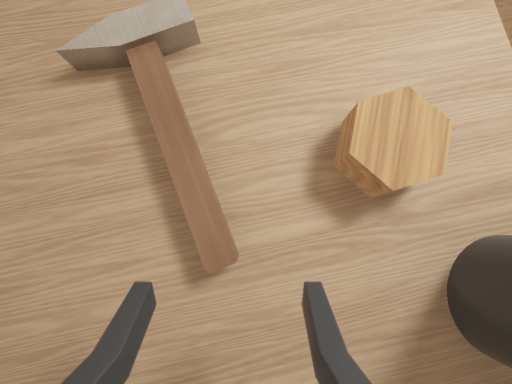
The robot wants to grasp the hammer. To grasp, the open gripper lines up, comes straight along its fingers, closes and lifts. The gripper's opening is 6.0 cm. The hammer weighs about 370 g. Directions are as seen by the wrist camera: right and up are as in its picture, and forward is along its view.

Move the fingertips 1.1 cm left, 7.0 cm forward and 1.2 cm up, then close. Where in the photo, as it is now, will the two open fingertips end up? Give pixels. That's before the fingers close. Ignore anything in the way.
(177, 236) and (268, 237)

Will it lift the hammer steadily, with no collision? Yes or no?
No

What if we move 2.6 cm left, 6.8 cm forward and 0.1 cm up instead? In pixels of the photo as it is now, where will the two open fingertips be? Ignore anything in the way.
(152, 253) and (244, 253)

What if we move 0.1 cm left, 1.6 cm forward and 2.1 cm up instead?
(163, 235) and (293, 235)
